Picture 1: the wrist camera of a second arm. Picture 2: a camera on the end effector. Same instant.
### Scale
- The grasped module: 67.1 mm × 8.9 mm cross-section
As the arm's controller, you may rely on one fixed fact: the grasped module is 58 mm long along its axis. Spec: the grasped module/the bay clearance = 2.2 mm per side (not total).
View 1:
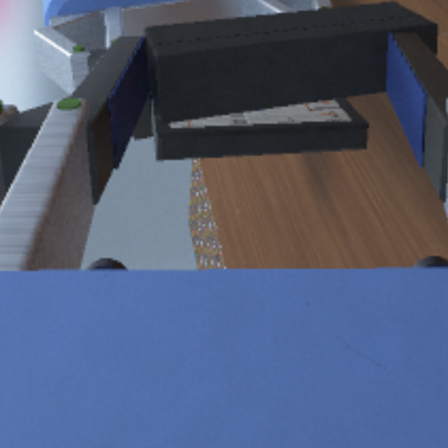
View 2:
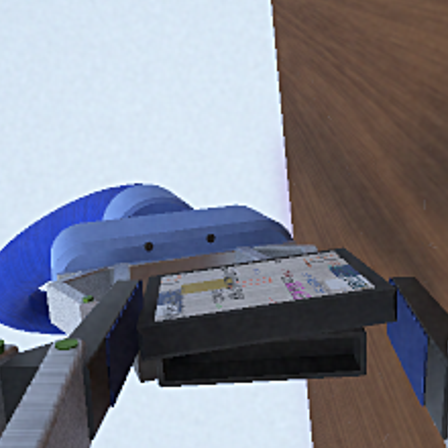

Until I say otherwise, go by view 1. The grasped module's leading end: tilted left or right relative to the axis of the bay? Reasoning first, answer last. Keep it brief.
Leading end at (266, 143)
20 mm back along its center line: (254, 118)
If it were straight, that would be at (248, 116)
The difference has a component of 5.3 px right
At about 2.87 px/mm, that's 5.3 / 2.87 = 1.8 mm
Its rear end leans asin(1.8 / 20) = 5° that way, so its leading end points left
=> Left
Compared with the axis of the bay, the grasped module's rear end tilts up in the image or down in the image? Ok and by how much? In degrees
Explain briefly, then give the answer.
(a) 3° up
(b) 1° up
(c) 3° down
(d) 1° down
Leading end at (266, 143)
20 mm back along its center line: (254, 118)
If it were straight, that would be at (248, 116)
The difference has a component of 2.8 px down in the image
At about 2.73 px/mm, that's 2.8 / 2.73 = 1.0 mm
Its rear end leans asin(1.0 / 20) = 3° that way, so its leading end points up in the image
=> c
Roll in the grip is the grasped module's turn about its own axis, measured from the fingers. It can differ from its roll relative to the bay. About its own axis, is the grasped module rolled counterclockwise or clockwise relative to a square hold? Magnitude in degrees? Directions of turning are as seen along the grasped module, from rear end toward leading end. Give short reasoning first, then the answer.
Across its leading end, its midline runs from (161, 149) to (365, 138)
Square in the fingers, that would run from (162, 160) to (365, 127)
So it's rolled about 7° counterclockwise
=> Counterclockwise, 7°
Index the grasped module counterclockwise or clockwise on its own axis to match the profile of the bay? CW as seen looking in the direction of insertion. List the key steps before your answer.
Across its leading end, its midline runs from (161, 149) to (365, 138)
Matched to the bay, that would run from (161, 155) to (365, 132)
So it's rolled about 4° counterclockwise
=> Clockwise
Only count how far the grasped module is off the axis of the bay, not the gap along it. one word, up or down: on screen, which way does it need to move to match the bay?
up
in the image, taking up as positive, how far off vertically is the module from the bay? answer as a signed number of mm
-33.7 mm
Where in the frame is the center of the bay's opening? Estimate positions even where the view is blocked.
(276, 42)
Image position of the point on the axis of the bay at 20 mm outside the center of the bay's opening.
(256, 23)
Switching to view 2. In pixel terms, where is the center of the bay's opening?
(261, 359)
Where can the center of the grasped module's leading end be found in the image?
(248, 273)
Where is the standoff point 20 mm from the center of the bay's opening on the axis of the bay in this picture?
(262, 385)
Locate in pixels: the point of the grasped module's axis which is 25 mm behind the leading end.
(256, 292)
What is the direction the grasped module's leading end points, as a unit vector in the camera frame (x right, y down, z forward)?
[-0.09, -0.19, 0.98]
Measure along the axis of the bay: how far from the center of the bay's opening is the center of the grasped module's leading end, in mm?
3.3 mm
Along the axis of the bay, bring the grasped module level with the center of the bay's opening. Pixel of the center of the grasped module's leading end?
(248, 270)
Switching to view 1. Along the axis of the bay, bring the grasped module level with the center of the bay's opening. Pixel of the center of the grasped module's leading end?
(270, 148)
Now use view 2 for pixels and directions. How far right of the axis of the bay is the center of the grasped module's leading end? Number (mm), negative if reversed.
-2.8
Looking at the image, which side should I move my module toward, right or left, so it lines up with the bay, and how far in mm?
Right, 2.8 mm
